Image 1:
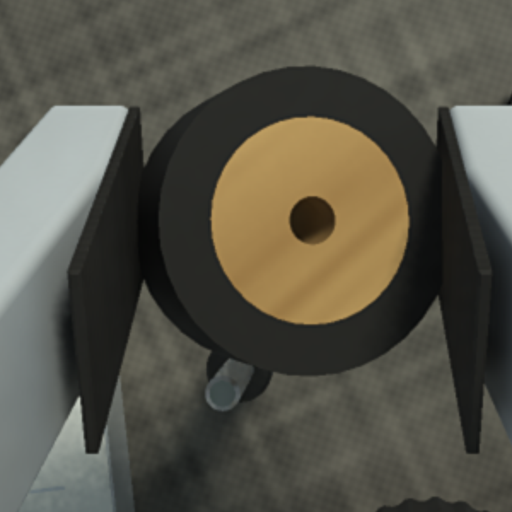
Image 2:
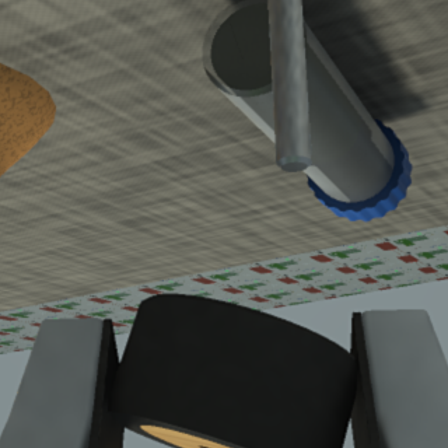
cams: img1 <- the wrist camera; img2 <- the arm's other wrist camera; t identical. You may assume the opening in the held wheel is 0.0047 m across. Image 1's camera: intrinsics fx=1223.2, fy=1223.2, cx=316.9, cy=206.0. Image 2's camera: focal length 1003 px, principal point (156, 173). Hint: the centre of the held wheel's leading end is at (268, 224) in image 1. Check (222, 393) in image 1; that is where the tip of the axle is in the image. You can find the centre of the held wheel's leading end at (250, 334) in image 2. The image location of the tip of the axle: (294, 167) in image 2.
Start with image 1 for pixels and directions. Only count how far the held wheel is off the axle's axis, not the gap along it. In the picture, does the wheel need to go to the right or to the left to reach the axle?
It needs to go to the left.
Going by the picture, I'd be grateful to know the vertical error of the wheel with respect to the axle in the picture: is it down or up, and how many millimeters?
Up, 20.1 mm
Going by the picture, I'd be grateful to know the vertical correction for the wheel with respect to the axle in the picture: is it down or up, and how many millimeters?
Down, 20.1 mm
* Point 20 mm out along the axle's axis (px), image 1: (207, 415)
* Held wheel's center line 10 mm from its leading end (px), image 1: (295, 222)
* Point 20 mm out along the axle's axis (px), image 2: (304, 333)
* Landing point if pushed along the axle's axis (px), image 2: (245, 224)
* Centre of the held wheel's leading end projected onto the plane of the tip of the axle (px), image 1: (273, 227)
